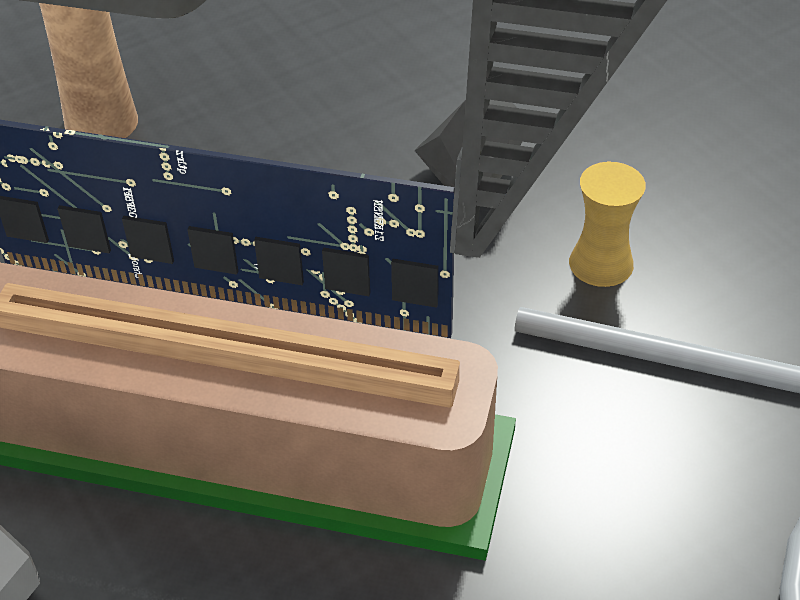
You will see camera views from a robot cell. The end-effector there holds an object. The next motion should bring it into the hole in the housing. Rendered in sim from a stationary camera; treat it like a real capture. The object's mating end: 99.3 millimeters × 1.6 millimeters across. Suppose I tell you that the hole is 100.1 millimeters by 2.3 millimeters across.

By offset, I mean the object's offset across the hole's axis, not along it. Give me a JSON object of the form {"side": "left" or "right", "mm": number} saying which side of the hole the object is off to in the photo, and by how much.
{"side": "right", "mm": 1.8}
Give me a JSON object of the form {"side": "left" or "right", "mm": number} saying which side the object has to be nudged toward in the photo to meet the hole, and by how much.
{"side": "left", "mm": 1.8}
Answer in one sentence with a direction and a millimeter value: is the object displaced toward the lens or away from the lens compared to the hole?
It is displaced 1.6 mm toward the lens.
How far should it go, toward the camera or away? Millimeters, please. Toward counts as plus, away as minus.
-1.6 mm
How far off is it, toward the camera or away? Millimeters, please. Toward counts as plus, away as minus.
+1.6 mm
